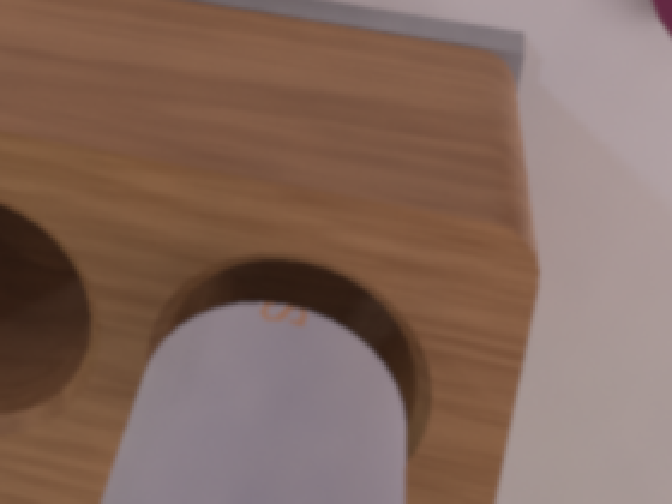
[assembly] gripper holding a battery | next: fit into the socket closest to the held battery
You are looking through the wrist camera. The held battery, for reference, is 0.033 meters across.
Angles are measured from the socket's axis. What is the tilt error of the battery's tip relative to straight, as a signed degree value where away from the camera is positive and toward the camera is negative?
-2°
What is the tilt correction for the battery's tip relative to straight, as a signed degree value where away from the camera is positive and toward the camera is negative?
+2°
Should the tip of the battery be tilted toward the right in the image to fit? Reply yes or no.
yes
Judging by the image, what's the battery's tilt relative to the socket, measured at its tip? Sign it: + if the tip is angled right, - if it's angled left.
-3°
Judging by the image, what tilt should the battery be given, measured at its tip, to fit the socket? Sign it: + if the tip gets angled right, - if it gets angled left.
3°
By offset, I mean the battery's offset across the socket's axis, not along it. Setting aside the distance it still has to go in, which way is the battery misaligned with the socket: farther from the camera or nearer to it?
Nearer
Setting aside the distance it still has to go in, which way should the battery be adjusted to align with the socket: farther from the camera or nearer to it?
Farther
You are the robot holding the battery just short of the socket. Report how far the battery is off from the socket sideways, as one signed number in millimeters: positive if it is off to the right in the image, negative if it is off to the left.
-1 mm
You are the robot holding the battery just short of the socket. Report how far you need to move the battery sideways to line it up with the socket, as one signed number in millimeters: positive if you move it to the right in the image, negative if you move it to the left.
+1 mm
